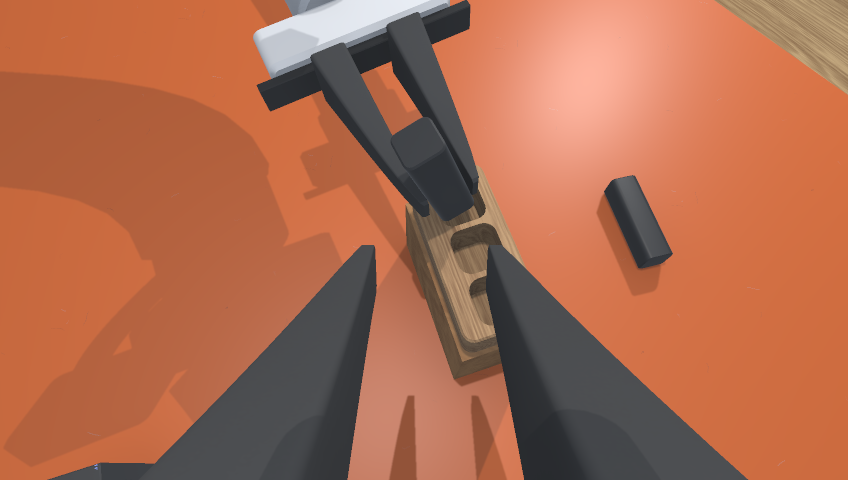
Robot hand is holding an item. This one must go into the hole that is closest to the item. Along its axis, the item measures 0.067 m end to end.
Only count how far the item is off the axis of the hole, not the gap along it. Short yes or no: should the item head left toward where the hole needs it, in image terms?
No
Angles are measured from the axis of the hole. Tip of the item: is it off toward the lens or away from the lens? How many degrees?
Away from the lens, 5°
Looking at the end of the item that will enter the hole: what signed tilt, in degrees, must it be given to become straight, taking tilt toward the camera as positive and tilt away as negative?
5°
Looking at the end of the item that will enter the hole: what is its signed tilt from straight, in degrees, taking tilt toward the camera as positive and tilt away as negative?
-5°
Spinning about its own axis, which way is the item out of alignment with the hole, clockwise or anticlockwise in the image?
It's out anticlockwise.
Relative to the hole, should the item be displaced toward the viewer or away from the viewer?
Away from the viewer
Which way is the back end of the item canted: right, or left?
It's canted left.
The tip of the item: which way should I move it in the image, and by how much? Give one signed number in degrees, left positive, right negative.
13°
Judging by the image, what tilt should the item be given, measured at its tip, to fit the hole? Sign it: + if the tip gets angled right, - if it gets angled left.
-13°
